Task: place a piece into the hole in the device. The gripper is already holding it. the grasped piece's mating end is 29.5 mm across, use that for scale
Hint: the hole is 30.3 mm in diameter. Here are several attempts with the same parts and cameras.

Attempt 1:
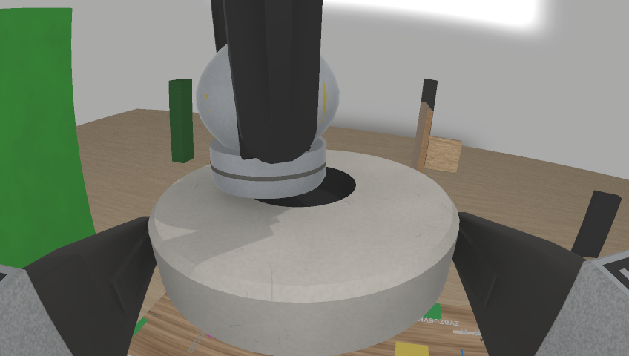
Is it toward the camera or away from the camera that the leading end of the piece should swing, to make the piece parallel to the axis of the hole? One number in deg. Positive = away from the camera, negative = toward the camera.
1

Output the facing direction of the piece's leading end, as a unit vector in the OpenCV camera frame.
[-0.03, 0.94, 0.34]

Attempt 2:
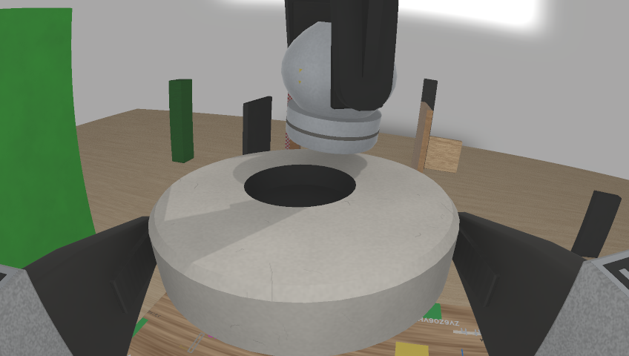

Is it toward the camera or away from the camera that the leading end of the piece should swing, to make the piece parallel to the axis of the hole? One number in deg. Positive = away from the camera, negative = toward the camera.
-7

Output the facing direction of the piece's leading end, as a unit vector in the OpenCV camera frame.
[-0.10, 0.88, 0.46]

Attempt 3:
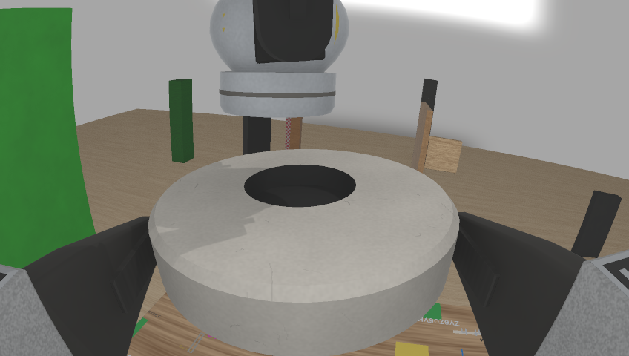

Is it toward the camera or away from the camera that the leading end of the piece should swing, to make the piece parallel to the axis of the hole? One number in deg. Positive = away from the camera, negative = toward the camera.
1

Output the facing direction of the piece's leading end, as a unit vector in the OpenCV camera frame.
[-0.04, 0.94, 0.34]

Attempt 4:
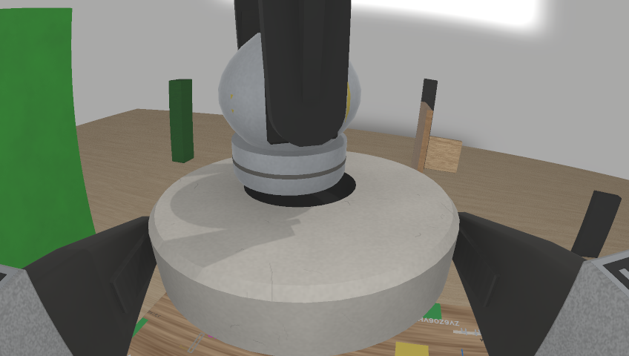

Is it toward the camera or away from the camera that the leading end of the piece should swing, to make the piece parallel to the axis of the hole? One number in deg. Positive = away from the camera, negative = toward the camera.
-4

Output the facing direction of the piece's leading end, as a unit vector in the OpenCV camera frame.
[-0.03, 0.91, 0.42]

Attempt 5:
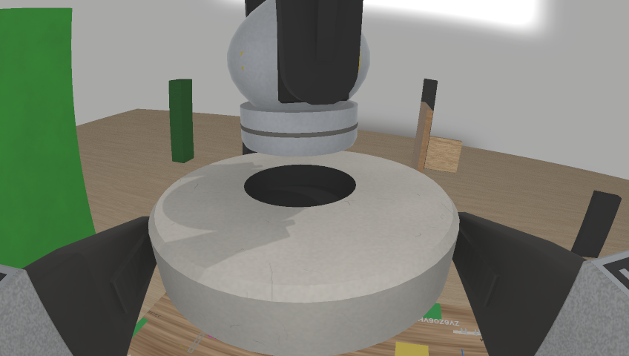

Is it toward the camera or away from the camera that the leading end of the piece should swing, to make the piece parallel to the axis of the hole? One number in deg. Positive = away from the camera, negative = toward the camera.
0

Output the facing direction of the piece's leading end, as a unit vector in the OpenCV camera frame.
[0.00, 0.93, 0.36]

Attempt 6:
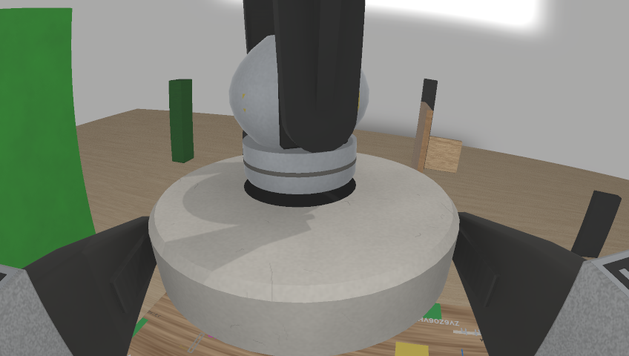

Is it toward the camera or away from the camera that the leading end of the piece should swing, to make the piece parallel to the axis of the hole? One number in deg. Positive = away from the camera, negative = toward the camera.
0

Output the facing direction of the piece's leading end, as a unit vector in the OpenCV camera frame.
[0.00, 0.93, 0.36]

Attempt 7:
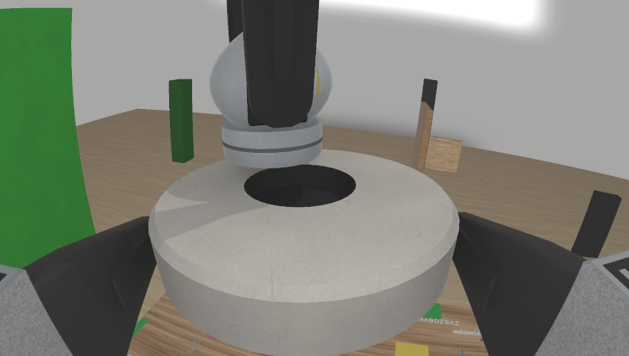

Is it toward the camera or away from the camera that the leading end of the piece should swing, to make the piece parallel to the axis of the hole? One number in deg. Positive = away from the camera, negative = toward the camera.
0

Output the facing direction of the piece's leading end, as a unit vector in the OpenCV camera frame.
[0.00, 0.93, 0.36]

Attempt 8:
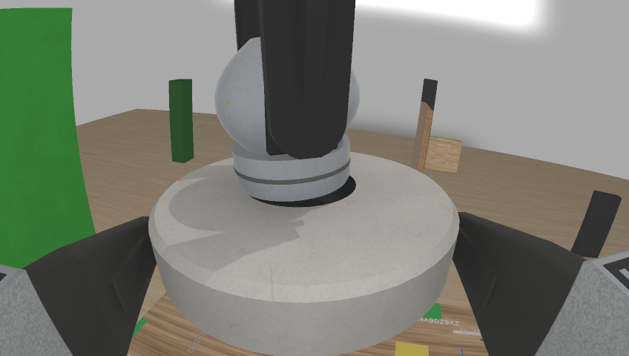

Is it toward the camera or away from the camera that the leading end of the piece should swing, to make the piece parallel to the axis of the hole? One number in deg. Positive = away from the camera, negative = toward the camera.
-1

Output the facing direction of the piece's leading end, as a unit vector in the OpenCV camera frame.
[0.05, 0.92, 0.38]
